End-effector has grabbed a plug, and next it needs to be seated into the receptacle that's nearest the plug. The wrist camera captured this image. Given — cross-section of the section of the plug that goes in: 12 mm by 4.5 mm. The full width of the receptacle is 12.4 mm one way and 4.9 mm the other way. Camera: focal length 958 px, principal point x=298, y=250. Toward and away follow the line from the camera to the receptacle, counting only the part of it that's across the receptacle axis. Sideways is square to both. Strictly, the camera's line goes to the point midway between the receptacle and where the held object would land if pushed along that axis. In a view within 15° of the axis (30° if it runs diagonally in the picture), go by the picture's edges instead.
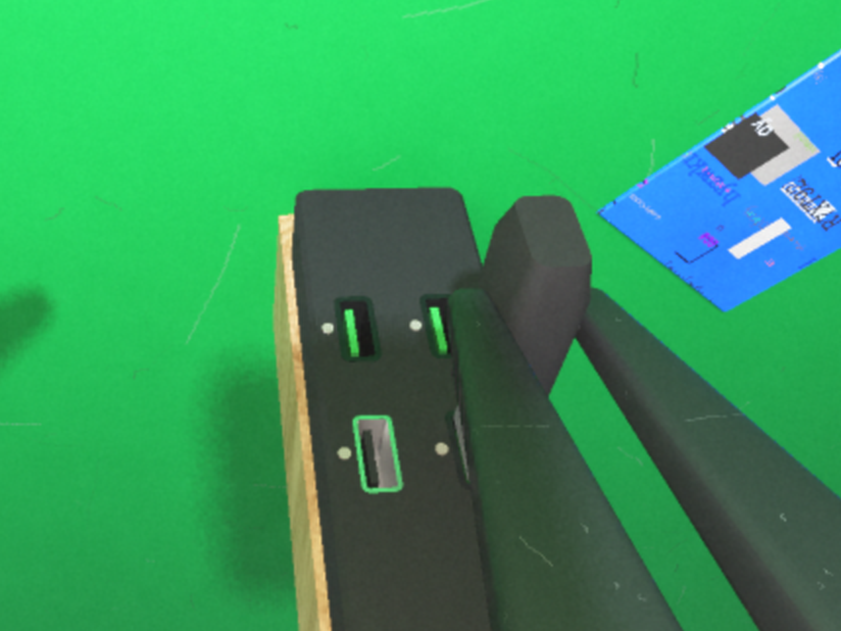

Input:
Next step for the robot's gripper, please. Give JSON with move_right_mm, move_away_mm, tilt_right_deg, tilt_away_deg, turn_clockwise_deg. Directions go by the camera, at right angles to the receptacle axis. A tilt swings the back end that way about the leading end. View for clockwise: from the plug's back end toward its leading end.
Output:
{"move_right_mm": 0.0, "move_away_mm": 0.0, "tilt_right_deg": 0, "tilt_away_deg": 0, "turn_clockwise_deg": 0}
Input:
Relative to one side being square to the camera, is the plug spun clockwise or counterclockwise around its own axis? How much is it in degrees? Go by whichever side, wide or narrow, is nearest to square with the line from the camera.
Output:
counterclockwise, 29°
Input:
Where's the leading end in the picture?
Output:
x=473, y=447
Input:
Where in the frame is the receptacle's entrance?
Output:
x=473, y=448
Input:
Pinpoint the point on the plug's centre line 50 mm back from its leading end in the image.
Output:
x=551, y=233
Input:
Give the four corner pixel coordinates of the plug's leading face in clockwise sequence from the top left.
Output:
x=452, y=416, x=479, y=415, x=495, y=480, x=467, y=481
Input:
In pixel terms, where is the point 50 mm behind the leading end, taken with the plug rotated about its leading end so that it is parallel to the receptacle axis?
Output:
x=551, y=232
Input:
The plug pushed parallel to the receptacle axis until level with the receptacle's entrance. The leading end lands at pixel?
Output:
x=473, y=448
